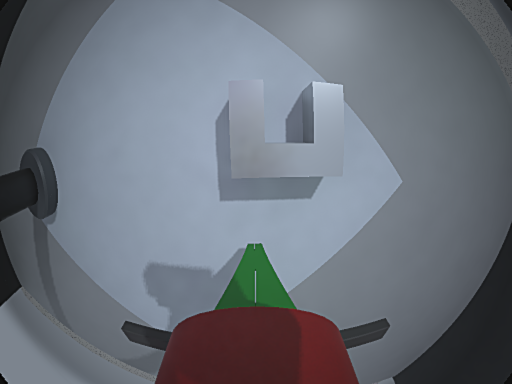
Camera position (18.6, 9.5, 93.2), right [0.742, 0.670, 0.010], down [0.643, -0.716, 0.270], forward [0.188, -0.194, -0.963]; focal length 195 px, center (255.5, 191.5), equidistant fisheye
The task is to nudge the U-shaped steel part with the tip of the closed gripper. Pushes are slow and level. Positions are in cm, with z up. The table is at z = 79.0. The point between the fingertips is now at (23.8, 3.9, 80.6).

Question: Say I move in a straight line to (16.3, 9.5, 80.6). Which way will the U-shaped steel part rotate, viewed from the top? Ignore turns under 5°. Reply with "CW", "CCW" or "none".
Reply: CW

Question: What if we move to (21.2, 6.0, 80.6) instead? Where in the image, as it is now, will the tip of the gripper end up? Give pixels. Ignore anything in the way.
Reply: (247, 203)

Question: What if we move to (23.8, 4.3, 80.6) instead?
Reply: (258, 242)
